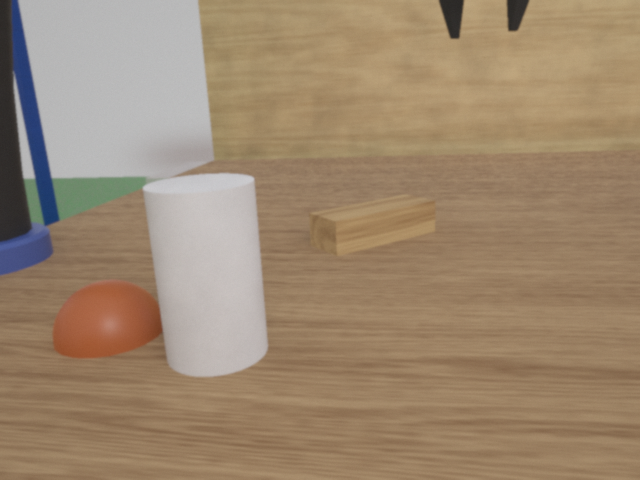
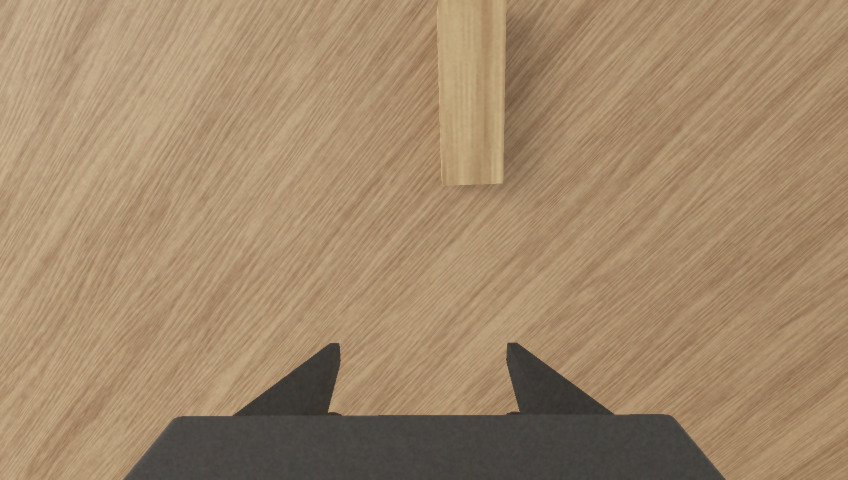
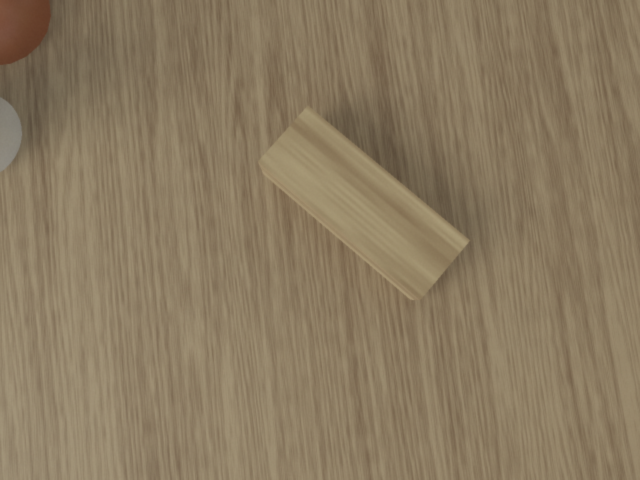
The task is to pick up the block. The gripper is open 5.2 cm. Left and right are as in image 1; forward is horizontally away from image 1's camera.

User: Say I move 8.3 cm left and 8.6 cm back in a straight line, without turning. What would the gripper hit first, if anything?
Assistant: Nothing
